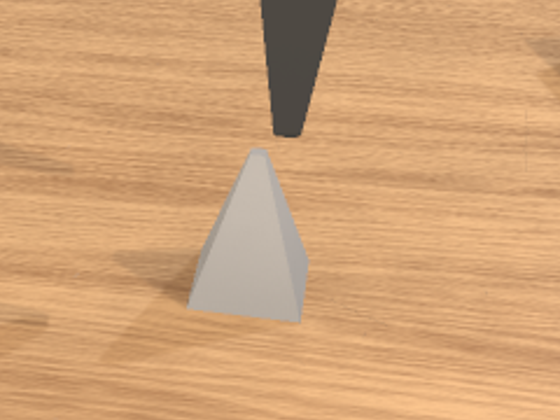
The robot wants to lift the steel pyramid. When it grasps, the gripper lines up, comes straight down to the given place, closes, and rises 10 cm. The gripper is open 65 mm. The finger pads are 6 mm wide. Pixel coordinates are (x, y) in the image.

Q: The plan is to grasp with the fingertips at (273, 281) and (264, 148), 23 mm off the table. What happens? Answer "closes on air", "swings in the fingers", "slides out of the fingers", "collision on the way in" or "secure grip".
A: secure grip
